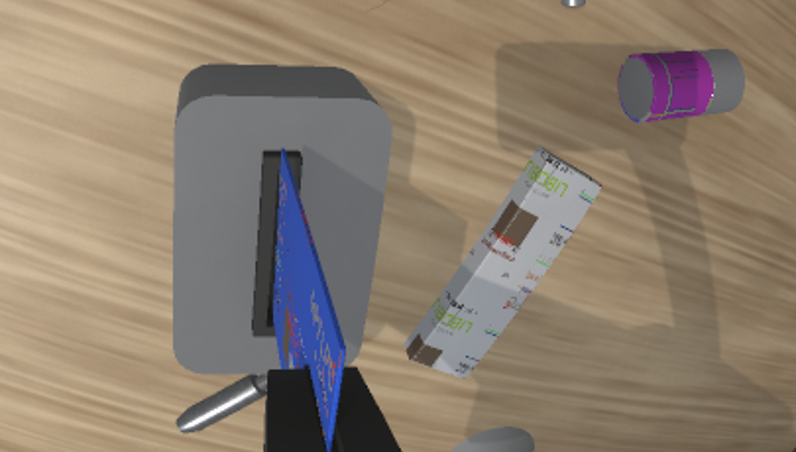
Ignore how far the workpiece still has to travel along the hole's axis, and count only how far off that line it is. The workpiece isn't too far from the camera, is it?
No, it isn't.
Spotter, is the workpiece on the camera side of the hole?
Yes
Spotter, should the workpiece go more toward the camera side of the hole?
No
